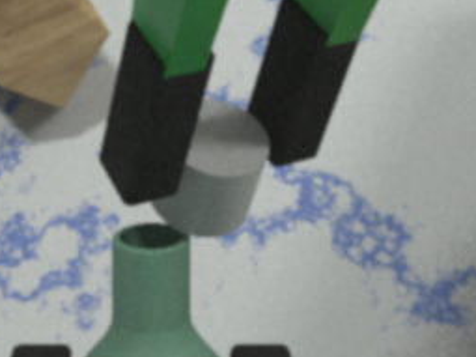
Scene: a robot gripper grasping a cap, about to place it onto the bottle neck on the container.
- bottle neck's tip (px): [151, 236]
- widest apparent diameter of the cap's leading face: 104 px
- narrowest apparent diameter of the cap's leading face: 76 px
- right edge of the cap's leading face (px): [248, 204]
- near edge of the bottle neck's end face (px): [150, 252]
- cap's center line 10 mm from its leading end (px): [213, 144]
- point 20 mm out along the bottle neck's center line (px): [151, 89]
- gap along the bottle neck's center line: 3.6 mm
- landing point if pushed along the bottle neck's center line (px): [198, 222]
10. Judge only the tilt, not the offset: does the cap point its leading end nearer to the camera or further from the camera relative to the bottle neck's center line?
further
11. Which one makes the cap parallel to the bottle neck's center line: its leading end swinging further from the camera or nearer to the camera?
nearer
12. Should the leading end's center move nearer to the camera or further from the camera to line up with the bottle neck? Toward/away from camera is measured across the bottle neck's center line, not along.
nearer
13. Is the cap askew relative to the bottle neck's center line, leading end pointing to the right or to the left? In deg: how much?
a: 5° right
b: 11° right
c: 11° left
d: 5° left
c
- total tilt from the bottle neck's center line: 30°
